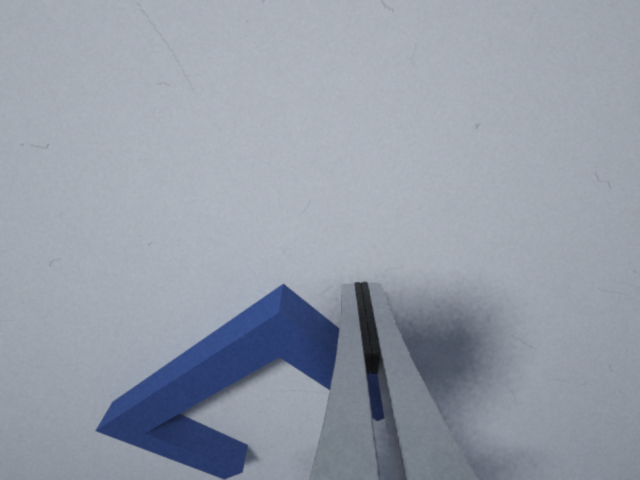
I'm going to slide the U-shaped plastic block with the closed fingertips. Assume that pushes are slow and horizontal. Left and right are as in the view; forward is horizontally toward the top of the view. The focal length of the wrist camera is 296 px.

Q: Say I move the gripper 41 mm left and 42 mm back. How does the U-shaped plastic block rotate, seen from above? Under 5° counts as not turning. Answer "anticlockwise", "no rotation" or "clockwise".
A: no rotation
